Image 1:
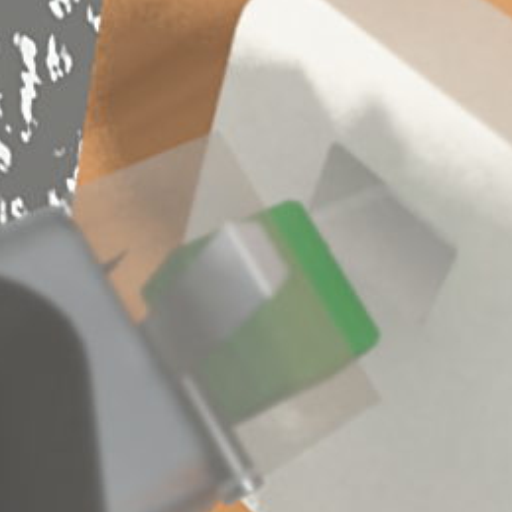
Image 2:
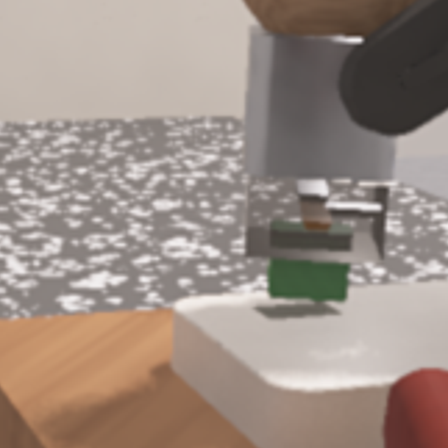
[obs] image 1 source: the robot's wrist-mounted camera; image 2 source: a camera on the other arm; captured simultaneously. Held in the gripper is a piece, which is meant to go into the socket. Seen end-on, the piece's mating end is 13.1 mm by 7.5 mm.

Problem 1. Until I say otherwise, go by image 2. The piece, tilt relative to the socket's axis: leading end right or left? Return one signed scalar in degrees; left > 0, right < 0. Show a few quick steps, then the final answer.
Leading end at (306, 294)
30 mm back along its center line: (319, 115)
If it were straight, that would be at (316, 114)
The difference has a component of 3.1 px right
At about 6.3 px/mm, that's 3.1 / 6.3 = 0.5 mm
Its back end leans asin(0.5 / 30) = 1° that way, so its leading end points left
=> 1

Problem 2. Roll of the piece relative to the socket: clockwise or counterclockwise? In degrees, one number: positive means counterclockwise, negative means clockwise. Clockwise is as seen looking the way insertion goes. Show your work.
Across its leading end, its midline runs from (268, 292) to (344, 296)
Matched to the socket, that would run from (271, 296) to (340, 292)
So it's rolled about 22° clockwise
=> -22

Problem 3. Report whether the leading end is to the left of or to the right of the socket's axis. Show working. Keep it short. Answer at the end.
Leading end at (306, 294), socket at (297, 310)
Gap along the axis ≈ 4.0 mm
Pushed straight in, it lands at (305, 317)
Its miss has a component of 8.1 px right
Scale that way ≈ 6.03 px/mm
Offset = 8.1 / 6.03 = 1.3 mm
=> right

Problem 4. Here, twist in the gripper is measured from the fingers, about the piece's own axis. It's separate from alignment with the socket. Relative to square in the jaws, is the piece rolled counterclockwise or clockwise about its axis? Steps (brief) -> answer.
Across its leading end, its midline runs from (268, 292) to (344, 296)
Square in the fingers, that would run from (271, 296) to (340, 292)
So it's rolled about 22° clockwise
=> clockwise

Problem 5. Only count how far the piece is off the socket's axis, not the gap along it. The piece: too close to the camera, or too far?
Too close

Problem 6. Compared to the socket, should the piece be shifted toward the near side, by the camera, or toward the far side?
Toward the far side, 4.1 mm.

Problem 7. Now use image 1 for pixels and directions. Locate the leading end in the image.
(316, 287)

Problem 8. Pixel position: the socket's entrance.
(376, 233)

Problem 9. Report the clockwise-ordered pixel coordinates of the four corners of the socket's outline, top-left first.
(333, 137), (461, 247), (420, 329), (303, 221)

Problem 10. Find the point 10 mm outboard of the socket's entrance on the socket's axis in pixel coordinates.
(274, 277)

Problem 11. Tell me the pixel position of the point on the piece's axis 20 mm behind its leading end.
(107, 385)

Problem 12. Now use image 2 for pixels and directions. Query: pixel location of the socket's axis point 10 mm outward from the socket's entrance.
(300, 253)

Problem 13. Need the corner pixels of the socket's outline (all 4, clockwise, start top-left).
(250, 306), (324, 301), (345, 314), (269, 319)

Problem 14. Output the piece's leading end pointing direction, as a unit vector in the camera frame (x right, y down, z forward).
[-0.04, 0.96, 0.26]

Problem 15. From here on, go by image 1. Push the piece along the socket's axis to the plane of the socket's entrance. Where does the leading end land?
(355, 270)
